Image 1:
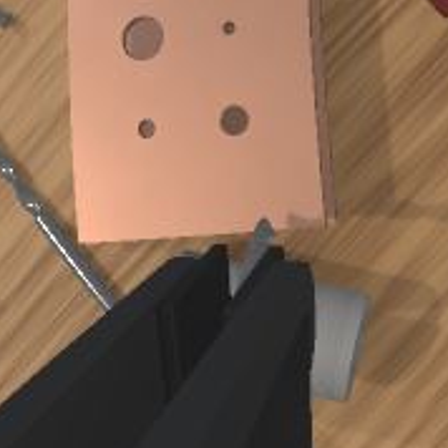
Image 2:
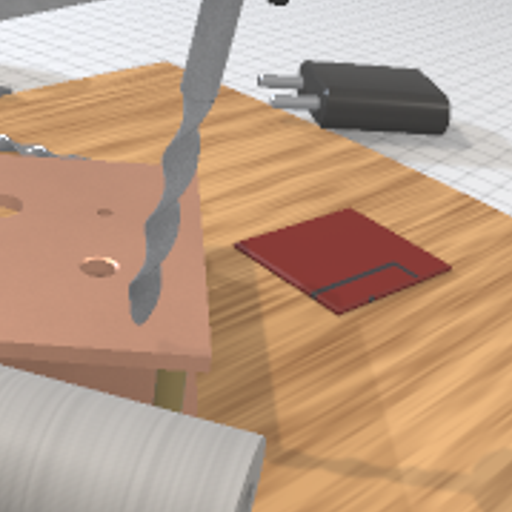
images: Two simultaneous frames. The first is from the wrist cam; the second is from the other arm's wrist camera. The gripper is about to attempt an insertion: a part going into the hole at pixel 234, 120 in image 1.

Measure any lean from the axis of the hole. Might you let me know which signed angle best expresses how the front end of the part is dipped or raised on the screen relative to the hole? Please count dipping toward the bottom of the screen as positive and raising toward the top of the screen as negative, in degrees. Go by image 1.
-11°

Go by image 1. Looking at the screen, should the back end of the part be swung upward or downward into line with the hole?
upward

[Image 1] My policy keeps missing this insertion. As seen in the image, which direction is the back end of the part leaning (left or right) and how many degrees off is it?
Right, 9 degrees

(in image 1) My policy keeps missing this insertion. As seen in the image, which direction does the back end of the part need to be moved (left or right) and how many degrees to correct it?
Left, 9 degrees

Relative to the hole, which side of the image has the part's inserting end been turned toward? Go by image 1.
Left

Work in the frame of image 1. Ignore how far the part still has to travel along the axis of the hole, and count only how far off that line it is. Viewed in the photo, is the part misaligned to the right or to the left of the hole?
Right

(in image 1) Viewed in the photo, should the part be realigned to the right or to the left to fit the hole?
Left

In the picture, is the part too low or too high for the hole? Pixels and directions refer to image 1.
It's too low in the picture.
